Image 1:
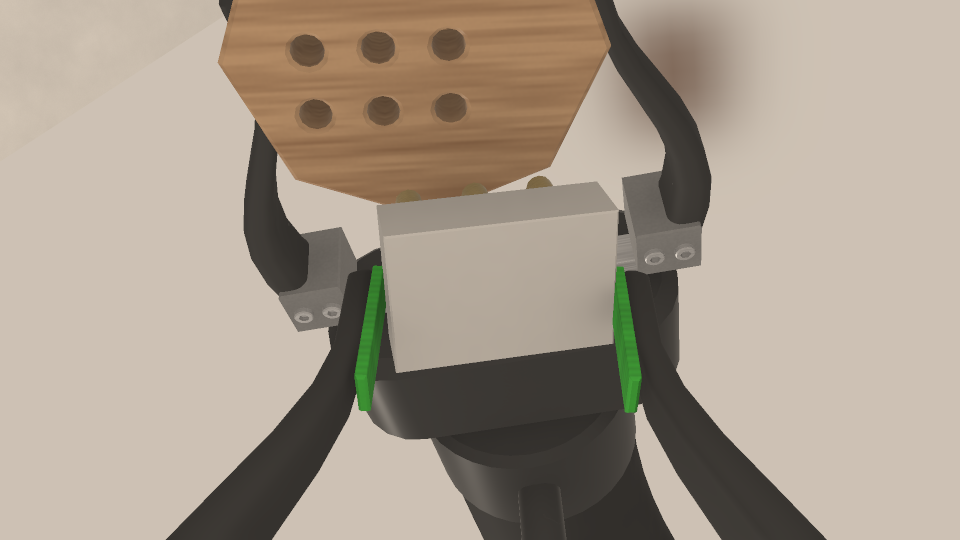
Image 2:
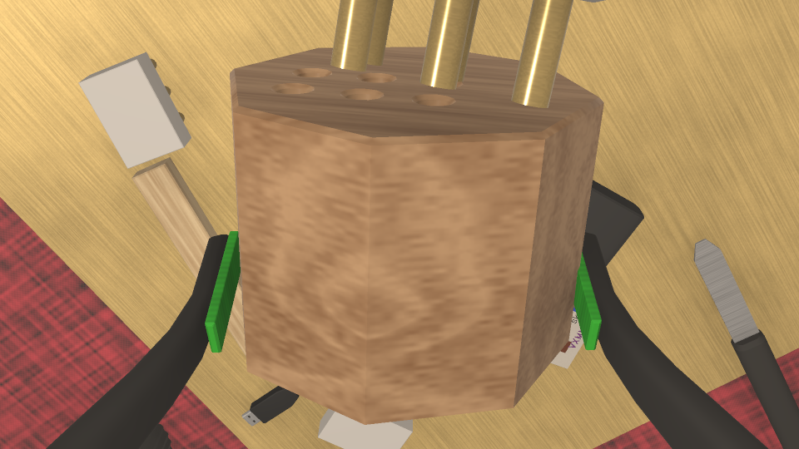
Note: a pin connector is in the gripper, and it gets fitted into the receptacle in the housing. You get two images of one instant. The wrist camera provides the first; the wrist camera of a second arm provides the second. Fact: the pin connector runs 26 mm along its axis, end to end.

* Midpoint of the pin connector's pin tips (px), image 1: [475, 224]
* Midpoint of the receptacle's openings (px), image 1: [380, 82]
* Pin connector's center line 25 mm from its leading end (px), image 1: [503, 290]
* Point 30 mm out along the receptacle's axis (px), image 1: [378, 172]
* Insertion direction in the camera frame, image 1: [-0.07, -0.61, 0.79]
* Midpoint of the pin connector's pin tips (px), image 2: [442, 81]
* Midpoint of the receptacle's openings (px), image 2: [369, 85]
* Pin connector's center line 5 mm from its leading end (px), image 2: [449, 45]
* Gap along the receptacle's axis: 7.9 mm
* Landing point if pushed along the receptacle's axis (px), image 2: [439, 137]
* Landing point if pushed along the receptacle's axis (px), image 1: [472, 201]

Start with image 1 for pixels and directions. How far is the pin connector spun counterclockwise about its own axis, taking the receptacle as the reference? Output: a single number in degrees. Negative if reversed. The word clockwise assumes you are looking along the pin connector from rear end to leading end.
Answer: 0.0

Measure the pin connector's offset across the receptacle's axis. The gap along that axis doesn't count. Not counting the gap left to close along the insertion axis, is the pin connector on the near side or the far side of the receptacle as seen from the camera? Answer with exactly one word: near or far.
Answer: far

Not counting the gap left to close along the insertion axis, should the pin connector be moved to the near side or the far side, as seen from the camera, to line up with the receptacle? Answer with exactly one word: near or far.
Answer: near

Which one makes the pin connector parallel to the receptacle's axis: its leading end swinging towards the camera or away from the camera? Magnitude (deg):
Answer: Towards, 8.8°

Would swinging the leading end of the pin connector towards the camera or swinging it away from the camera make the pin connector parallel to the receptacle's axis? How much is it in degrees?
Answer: Towards, 8.8°

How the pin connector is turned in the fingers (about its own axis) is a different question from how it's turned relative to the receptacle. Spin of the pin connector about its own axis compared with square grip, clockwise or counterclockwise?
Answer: Counterclockwise

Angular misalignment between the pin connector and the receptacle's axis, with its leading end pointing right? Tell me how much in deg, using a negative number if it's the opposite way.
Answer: -6.8

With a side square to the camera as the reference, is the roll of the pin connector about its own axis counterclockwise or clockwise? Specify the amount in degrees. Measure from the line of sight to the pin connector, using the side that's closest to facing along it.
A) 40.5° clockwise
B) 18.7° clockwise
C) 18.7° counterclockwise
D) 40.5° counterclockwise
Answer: B

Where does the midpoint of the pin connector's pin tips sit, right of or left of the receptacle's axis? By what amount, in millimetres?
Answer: Right, 15.4 mm

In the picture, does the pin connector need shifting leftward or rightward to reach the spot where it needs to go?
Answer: It needs shifting leftward.
